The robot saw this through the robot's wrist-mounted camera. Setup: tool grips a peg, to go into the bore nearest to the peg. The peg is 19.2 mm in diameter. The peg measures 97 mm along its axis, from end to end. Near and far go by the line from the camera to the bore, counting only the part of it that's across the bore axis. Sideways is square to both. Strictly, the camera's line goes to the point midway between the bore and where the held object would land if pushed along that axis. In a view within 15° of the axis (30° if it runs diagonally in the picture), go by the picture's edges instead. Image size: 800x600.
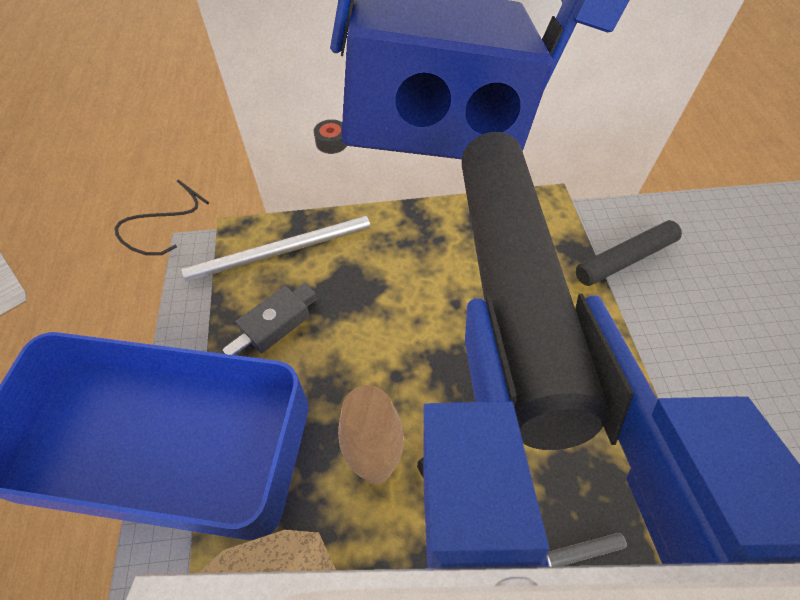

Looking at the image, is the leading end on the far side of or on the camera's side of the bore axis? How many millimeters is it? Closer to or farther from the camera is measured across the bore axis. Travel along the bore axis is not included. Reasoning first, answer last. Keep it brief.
Leading end at [490, 156], bore at [492, 109]
Gap along the axis ≈ 27.2 mm
Pushed straight in, it lands at [480, 115]
Its miss has a component of 1.4 px away from the camera
Scale that way ≈ 2.61 px/mm
Offset = 1.4 / 2.61 = 0.5 mm
=> Far side, 0.5 mm
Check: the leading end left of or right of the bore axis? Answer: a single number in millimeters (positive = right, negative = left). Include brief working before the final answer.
Leading end at [490, 156], bore at [492, 109]
Gap along the axis ≈ 27.2 mm
Pushed straight in, it lands at [480, 115]
Its miss has a component of 13.4 px left
Scale that way ≈ 2.93 px/mm
Offset = 13.4 / 2.93 = 4.6 mm
=> -4.6
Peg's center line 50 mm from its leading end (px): [517, 262]
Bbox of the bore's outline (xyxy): [465, 82, 520, 135]
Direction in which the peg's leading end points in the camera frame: [-0.01, -0.73, 0.69]
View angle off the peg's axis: 32 deg
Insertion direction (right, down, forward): [-0.01, -0.73, 0.69]
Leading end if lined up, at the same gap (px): [504, 150]
